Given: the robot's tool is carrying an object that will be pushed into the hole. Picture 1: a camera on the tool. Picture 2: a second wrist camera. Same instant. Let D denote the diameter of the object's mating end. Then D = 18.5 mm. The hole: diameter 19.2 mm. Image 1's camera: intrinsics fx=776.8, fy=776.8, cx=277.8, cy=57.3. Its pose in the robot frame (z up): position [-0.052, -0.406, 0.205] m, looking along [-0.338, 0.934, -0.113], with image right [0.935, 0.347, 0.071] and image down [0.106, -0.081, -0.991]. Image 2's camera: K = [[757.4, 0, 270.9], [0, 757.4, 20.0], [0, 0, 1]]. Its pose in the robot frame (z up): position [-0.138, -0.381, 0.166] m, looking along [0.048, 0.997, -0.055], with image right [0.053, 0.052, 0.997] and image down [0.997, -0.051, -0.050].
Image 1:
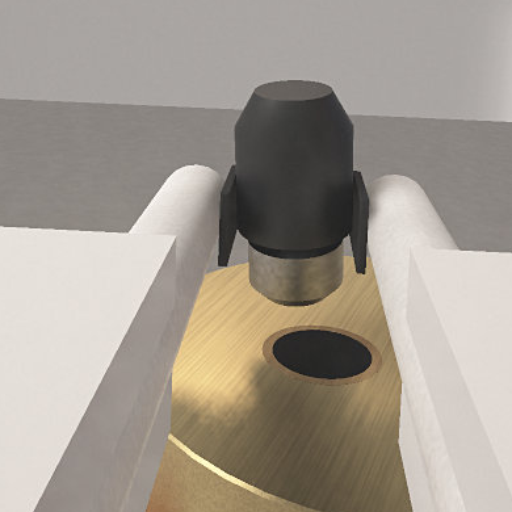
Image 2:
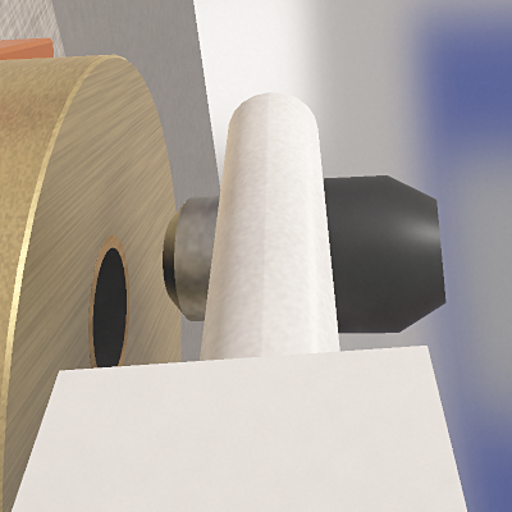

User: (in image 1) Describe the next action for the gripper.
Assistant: Tilt the object's back end 5° to the right and 7° further from the camera, pivoting on its leading end. Move the object 6.0 mm to the right and 4.8 mm nearer to the camera. Then guide it straight in.
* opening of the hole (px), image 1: (322, 353)
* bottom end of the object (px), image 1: (296, 289)
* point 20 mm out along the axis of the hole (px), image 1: (330, 253)
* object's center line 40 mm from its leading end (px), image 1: (293, 94)
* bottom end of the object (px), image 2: (176, 258)
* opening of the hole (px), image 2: (110, 312)
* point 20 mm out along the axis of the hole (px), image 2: (239, 308)
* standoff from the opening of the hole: 10.2 mm
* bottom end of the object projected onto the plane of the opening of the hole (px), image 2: (112, 260)
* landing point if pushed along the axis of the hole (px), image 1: (292, 338)
